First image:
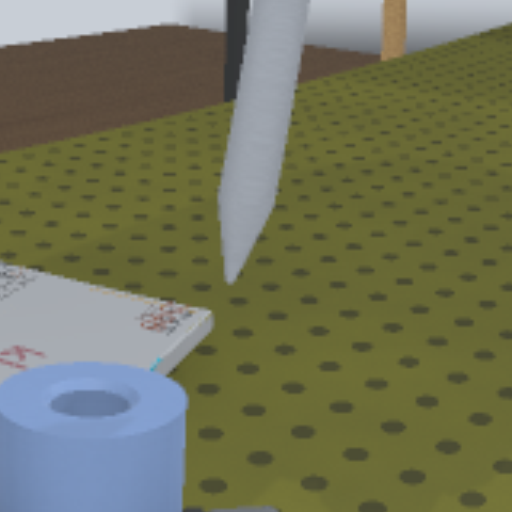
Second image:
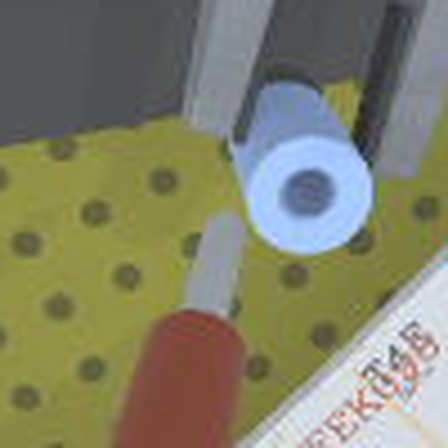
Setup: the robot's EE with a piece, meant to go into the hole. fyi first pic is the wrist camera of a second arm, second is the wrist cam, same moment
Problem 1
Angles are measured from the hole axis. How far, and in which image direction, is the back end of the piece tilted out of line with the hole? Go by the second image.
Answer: 9.8° to the left
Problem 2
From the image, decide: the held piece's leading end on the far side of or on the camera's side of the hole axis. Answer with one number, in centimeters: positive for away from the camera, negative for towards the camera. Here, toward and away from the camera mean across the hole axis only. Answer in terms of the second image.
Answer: -0.64
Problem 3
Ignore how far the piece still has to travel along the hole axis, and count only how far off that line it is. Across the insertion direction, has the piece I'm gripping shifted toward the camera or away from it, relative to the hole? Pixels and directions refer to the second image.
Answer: It has shifted toward the camera.
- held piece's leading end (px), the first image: [229, 282]
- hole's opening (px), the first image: [90, 397]
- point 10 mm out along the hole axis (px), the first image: [91, 298]
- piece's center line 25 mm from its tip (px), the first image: [279, 15]
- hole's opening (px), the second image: [310, 196]
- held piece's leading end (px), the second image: [230, 210]
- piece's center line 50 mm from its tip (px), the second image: [183, 394]
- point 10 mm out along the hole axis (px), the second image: [321, 222]
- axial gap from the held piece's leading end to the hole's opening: 1.12 cm
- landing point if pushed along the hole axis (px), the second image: [222, 182]
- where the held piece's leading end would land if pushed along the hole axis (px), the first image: [224, 391]
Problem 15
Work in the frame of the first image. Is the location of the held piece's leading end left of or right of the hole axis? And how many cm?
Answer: right, 1.24 cm
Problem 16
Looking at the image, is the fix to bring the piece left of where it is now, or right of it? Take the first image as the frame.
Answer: The fix is to bring it left.
